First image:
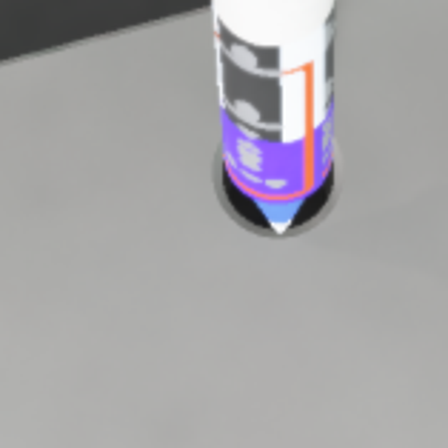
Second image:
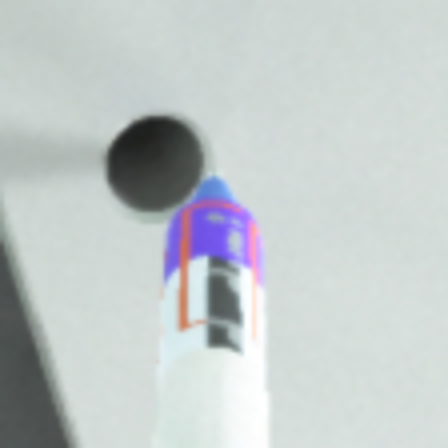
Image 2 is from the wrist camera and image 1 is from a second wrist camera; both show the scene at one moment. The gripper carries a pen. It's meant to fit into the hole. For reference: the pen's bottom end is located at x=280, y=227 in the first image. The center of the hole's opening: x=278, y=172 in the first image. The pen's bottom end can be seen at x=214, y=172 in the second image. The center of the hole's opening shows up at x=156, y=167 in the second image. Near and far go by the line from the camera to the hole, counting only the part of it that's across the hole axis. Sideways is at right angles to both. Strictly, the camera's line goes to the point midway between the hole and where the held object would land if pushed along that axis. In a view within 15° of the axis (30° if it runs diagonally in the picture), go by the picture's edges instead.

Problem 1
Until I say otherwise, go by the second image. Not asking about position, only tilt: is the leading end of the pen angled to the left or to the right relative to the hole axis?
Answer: Right

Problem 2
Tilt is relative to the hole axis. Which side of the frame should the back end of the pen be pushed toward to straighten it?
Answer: Right

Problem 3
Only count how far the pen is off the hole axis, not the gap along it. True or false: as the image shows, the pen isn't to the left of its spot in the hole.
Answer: True
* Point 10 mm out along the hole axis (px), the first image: x=279, y=153
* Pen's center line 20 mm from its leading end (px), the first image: x=277, y=132
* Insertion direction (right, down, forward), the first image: [0.02, 0.00, 1.00]
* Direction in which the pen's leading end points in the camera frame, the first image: [0.03, 0.24, 0.97]
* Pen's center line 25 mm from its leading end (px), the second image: x=212, y=287
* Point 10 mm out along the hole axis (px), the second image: x=179, y=208
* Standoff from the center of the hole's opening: 2.5 mm
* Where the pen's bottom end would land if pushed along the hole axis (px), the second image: x=208, y=162
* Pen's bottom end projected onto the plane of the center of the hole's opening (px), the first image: x=280, y=231
